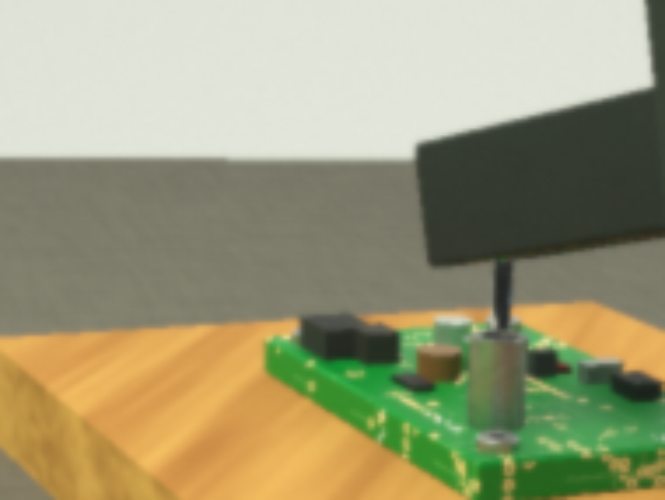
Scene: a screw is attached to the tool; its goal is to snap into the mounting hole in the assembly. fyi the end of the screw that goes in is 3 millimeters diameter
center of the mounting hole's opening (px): (499, 336)
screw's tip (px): (500, 329)
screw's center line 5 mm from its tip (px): (502, 294)
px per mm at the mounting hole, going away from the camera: 1.6
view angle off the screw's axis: 78°
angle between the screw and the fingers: 74°
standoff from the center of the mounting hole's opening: 0.2 mm
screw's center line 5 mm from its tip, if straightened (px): (501, 294)
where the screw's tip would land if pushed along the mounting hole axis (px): (500, 330)
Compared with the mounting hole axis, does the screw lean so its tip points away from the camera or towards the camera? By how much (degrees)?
Can't tell exactly from this view: probably between 20° towards and 18° away. A closer look or another angle would help.
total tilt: 0°
